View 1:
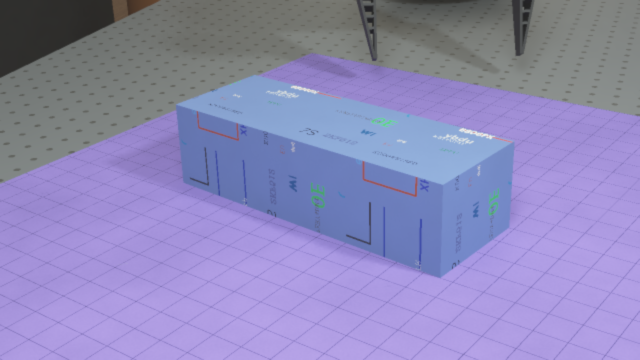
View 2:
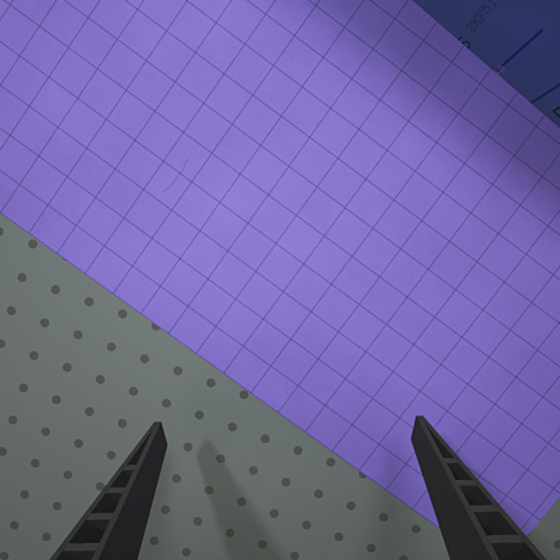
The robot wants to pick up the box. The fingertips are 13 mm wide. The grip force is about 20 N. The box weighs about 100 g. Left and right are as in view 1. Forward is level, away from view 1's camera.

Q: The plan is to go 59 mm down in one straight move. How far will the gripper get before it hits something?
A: About 15 mm
